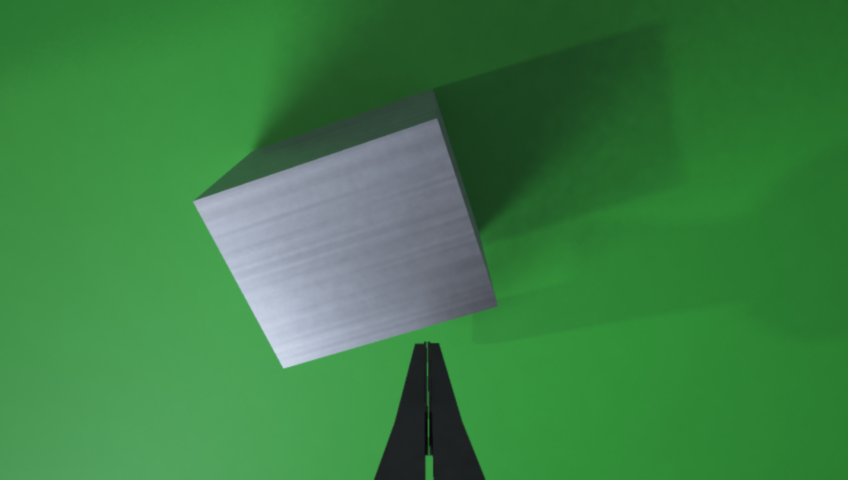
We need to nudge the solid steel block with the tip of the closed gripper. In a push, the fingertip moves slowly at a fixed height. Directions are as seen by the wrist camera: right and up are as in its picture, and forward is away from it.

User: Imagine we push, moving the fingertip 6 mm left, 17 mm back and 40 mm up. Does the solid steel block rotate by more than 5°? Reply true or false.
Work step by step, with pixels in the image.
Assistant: The push goes from [427, 361] to [402, 213].
In the image, it goes mostly up.
The center of mass is at [362, 220]. Projected to the push's height, it's at [365, 209].
The push's line passes right of the center of mass.
Pushing up, right of the center of mass, turns it counterclockwise.
Answer: true
